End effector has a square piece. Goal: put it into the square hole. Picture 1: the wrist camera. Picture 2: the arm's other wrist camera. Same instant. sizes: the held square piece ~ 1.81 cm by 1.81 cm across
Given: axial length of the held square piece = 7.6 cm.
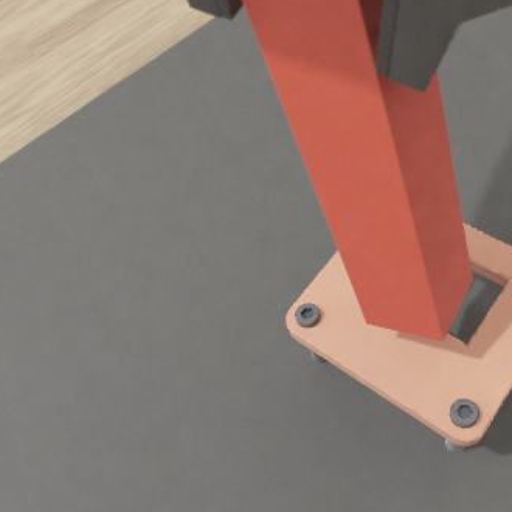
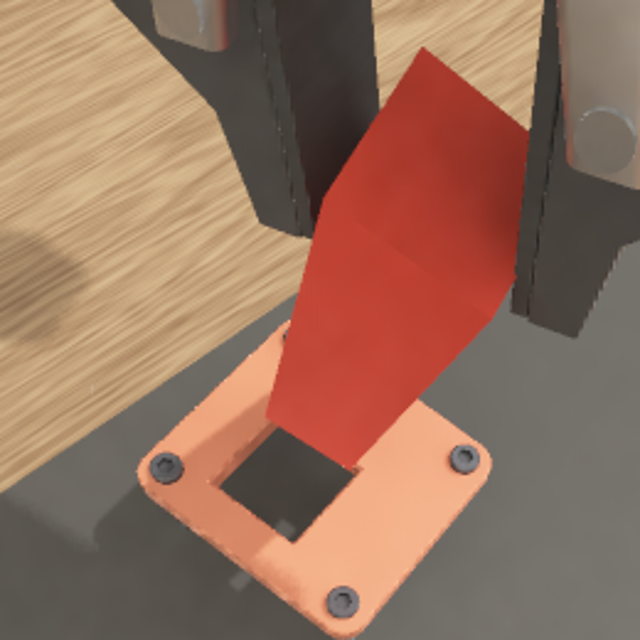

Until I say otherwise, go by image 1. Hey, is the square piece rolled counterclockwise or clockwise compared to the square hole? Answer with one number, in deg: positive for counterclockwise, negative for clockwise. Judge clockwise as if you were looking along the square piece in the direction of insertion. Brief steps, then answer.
Across its bottom, its midline runs from [383, 294] to [458, 309]
Matched to the square hole, that would run from [387, 289] to [455, 314]
So it's rolled about 10° counterclockwise
=> 10

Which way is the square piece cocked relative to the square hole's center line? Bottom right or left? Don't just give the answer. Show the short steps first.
Bottom at [419, 301]
50 mm back along its center line: [364, 99]
If it were straight, that would be at [427, 143]
The difference has a component of 72.1 px left
At about 6.45 px/mm, that's 72.1 / 6.45 = 11.2 mm
Its top leans asin(11.2 / 50) = 13° that way, so its bottom points right
=> right

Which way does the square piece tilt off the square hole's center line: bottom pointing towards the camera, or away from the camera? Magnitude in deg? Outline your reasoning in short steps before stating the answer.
Bottom at [419, 301]
50 mm back along its center line: [364, 99]
If it were straight, that would be at [427, 143]
The difference has a component of 53.2 px away from the camera
At about 4.76 px/mm, that's 53.2 / 4.76 = 11.2 mm
Its top leans asin(11.2 / 50) = 13° that way, so its bottom points towards the camera
=> towards, 13°

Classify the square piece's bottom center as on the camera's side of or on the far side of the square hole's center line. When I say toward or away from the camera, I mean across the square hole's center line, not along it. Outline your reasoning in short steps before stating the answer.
Image 1: bottom at [419, 301], square hole at [451, 289]
Image 2: bottom at [332, 404], square hole at [286, 474]
Let g be the gap along the axis, d the offset away from image 1's camera, and s the offset to the right in image 1
s ≈ -6.9 mm
In image 1 it looks -3.6 mm out along the axis: 0.49 g + 0.87 d + 0.04 s = -3.6
In image 2 it looks 11.9 mm out along the axis: 0.45 g - 0.83 d + 0.34 s = 11.9
Solving: g = 12.1 mm, d = -10.6 mm
=> camera's side

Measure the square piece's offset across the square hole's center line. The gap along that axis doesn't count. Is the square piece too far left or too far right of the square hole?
left
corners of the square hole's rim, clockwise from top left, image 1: [436, 241], [509, 278], [467, 343], [393, 300]
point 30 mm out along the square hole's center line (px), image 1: [461, 218]
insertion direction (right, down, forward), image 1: [0.12, 0.50, 0.86]
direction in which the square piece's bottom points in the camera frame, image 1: [0.29, 0.69, 0.66]
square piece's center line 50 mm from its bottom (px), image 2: [392, 297]
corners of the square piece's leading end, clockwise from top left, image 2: [314, 337], [396, 392], [349, 470], [264, 417]
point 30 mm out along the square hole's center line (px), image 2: [272, 391]
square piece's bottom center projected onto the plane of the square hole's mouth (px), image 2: [333, 436]
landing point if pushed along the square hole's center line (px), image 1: [418, 325]
